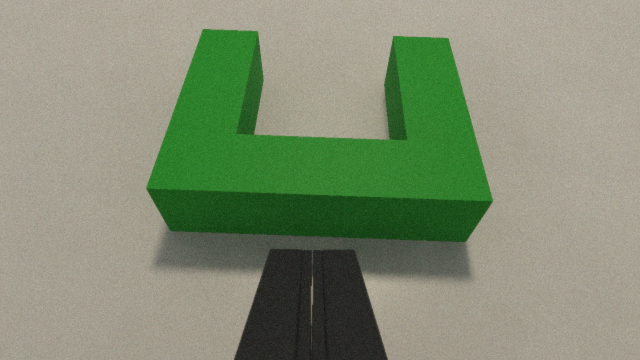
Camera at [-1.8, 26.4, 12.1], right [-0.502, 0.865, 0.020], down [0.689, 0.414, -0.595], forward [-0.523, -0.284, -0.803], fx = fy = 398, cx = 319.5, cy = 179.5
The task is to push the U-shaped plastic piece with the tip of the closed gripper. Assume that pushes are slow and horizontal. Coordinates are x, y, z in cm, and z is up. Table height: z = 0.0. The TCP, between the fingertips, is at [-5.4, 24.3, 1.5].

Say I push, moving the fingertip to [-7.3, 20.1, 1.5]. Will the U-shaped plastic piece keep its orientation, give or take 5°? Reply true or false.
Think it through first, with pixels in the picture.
The push goes from [312, 287] to [232, 178].
In the picture, it goes mostly up.
The center of mass is at [321, 140].
The push's line passes left of the center of mass.
Pushing up, left of the center of mass, turns it clockwise.
Answer: false
